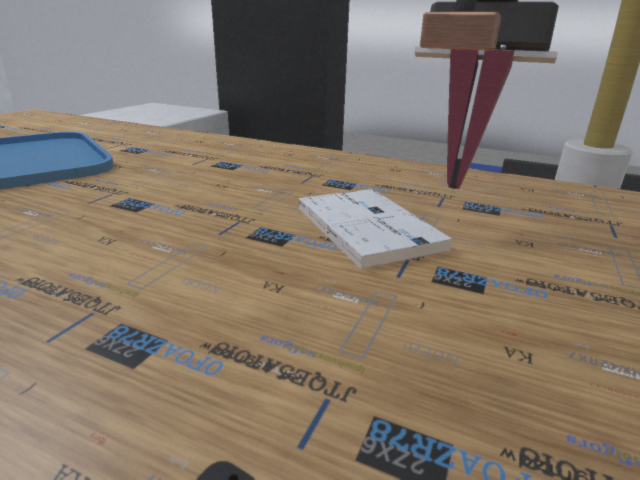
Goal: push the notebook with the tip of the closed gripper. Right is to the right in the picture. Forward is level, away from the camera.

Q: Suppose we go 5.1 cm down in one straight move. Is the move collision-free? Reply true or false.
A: false
